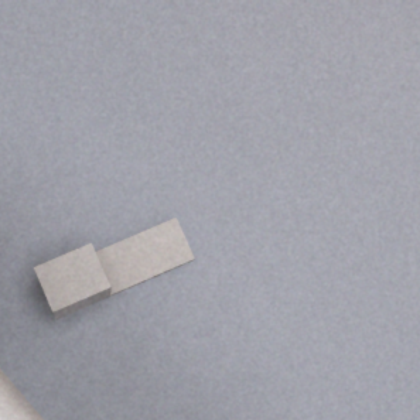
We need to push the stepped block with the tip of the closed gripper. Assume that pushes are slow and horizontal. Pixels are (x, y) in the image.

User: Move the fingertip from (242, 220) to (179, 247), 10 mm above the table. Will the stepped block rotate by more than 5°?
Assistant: No.
